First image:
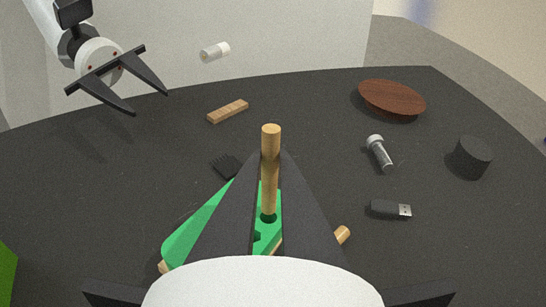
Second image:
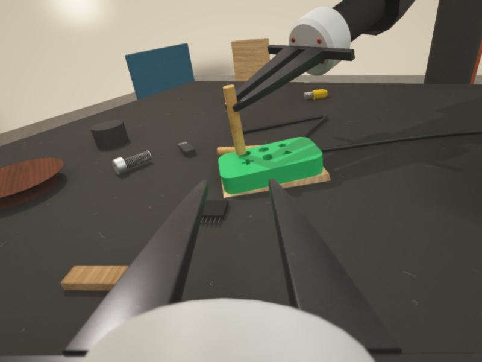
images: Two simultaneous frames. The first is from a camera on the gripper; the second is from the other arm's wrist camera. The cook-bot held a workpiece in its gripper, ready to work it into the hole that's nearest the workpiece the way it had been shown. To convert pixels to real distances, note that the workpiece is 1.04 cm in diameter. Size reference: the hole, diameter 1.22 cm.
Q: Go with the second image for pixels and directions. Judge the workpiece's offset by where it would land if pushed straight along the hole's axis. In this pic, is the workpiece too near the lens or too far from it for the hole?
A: Too near
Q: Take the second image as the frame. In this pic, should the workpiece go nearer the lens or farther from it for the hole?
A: Farther
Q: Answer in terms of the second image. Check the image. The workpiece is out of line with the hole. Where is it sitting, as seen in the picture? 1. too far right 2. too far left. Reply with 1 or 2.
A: 2
